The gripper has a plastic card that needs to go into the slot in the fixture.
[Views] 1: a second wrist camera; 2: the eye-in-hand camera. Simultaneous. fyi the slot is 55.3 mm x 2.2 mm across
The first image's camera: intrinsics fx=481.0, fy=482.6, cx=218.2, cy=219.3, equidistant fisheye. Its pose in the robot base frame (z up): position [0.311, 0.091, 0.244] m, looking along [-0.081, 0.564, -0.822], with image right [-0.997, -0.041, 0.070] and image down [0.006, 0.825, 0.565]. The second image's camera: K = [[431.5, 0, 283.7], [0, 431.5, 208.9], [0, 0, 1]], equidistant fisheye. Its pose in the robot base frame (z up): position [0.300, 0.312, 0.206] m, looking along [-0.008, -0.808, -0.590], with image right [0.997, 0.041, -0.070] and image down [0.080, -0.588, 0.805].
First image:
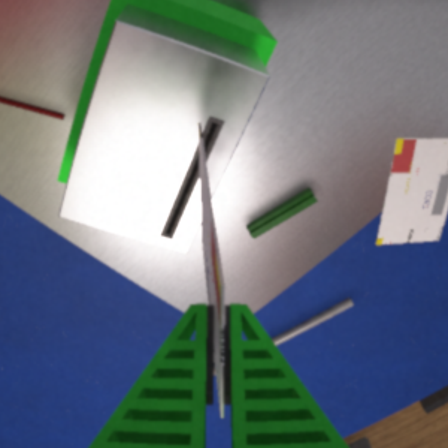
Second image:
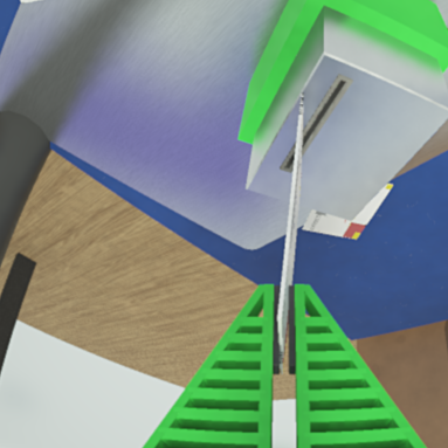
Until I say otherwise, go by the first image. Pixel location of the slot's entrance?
(189, 183)
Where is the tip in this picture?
(201, 186)
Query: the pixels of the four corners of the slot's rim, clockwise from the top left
(212, 123), (217, 125), (170, 235), (165, 233)
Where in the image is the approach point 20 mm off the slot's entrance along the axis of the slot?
(190, 210)
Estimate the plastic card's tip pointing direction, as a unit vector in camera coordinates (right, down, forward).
[-0.09, -0.57, 0.82]
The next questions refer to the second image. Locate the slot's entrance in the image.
(312, 129)
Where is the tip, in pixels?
(301, 144)
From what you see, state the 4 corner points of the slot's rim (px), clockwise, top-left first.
(340, 81), (345, 83), (289, 169), (284, 167)
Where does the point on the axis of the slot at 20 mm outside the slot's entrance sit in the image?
(311, 165)
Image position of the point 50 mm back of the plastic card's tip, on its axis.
(291, 249)
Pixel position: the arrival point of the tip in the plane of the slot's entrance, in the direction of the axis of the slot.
(301, 133)
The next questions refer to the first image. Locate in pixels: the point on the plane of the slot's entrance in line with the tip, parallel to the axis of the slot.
(200, 177)
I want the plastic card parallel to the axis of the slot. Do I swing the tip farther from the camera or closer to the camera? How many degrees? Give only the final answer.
Farther, 1°
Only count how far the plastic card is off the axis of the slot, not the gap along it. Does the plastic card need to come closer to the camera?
No.
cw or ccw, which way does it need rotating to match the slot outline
cw
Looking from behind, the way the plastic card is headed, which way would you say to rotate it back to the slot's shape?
Clockwise.
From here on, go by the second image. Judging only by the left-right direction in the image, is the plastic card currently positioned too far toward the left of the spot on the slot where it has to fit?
Yes
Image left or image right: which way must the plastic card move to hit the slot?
Image right
